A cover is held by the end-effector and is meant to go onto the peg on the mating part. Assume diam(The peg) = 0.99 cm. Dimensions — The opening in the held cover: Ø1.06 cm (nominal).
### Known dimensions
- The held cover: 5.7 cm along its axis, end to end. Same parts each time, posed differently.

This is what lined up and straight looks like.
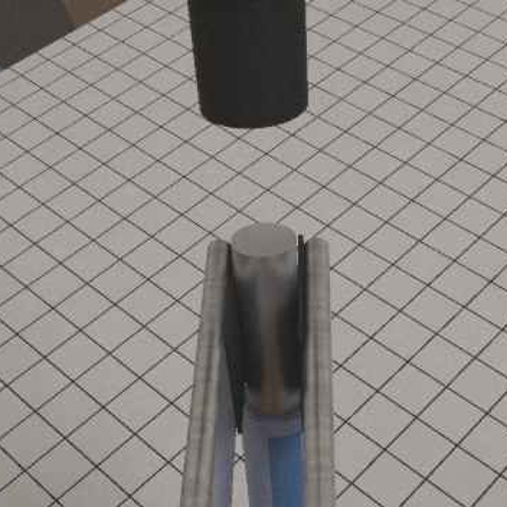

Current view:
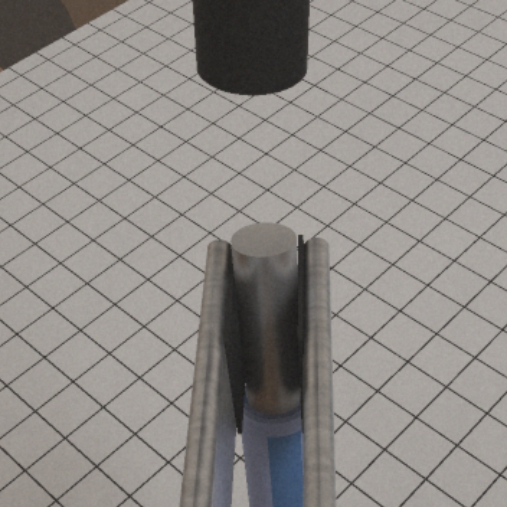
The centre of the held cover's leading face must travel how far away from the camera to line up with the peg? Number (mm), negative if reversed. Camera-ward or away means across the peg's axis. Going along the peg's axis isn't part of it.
-1.6

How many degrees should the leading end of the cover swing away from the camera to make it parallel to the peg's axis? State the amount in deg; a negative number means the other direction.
-6

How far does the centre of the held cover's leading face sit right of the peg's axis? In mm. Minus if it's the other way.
0.1
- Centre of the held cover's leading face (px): (252, 69)
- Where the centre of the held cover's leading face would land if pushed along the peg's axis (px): (263, 233)

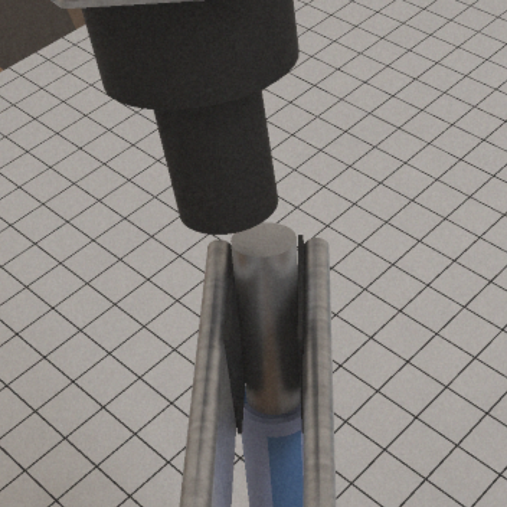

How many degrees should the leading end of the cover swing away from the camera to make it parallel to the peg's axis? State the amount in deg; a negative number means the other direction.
-2

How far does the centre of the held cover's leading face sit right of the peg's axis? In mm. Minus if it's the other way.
-4.6
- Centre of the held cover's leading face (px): (229, 208)
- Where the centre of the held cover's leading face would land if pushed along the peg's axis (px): (232, 240)

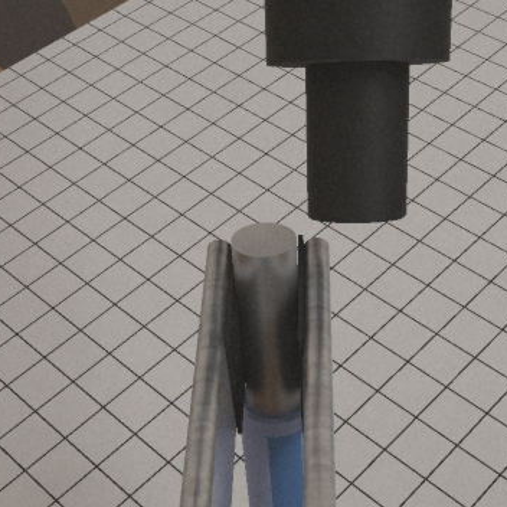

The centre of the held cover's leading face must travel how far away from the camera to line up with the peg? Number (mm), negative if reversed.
-0.7

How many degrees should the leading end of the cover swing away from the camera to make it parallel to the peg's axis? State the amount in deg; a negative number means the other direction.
22

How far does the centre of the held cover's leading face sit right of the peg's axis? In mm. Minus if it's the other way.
13.9
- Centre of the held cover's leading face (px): (356, 216)
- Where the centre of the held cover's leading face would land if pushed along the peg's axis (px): (356, 233)

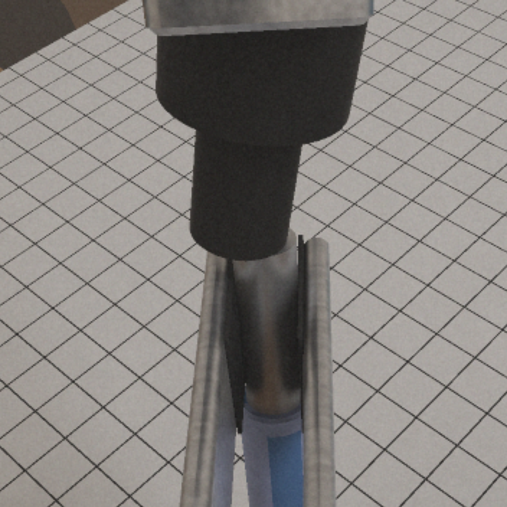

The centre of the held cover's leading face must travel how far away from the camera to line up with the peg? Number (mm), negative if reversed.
0.1

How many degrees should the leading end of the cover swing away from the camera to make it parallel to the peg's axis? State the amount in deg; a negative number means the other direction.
-4

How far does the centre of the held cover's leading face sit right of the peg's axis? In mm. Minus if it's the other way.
-3.6
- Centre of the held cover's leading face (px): (238, 232)
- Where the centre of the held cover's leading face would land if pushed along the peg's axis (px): (239, 241)

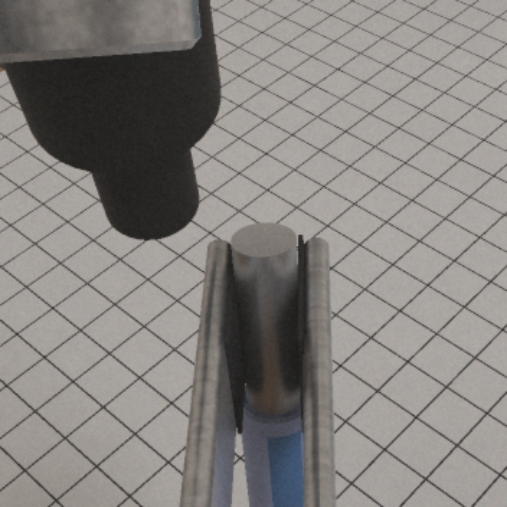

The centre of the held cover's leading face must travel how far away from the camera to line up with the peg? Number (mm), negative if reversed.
-8.2

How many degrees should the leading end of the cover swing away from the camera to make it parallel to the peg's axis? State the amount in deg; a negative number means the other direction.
-22

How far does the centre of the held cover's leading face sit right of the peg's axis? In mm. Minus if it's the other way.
-15.9
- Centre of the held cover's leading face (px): (152, 202)
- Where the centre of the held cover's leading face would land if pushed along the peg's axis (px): (155, 222)

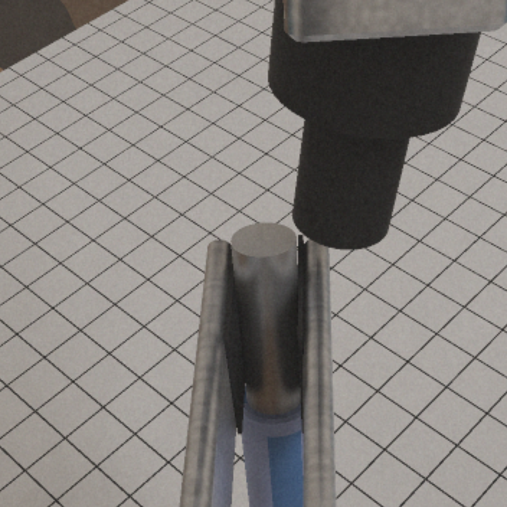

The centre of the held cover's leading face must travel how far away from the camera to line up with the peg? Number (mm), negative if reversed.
-1.0

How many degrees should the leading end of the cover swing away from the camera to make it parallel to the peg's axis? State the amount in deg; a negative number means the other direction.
-6

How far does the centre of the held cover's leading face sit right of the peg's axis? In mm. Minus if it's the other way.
11.5
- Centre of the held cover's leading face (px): (340, 221)
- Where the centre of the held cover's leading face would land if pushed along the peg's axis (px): (340, 232)

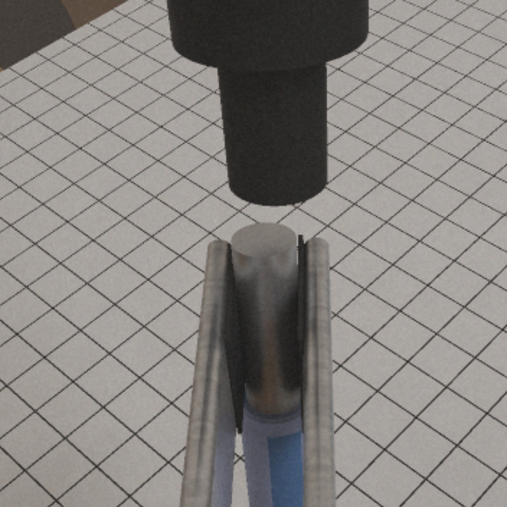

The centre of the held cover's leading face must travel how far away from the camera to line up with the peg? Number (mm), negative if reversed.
-2.9

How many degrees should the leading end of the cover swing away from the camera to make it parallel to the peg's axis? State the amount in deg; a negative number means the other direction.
-1

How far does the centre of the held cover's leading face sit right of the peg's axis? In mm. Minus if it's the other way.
2.7
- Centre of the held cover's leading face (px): (278, 182)
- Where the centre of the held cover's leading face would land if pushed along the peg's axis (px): (280, 228)
